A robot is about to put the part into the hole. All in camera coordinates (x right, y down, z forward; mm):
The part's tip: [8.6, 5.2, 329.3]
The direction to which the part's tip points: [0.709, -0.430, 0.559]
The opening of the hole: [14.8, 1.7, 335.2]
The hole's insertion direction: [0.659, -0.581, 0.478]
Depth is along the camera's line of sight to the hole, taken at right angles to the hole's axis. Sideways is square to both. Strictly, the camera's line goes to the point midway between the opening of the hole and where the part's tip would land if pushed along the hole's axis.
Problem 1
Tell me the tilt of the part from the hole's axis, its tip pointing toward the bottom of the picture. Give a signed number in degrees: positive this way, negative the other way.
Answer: +8

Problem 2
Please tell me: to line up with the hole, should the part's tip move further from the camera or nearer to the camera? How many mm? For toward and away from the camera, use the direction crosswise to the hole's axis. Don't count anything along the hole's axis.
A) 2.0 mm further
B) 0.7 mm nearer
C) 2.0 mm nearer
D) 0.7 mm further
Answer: A

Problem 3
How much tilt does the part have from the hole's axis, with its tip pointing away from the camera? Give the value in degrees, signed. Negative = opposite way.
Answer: +6

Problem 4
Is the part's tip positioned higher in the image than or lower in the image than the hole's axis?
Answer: Higher
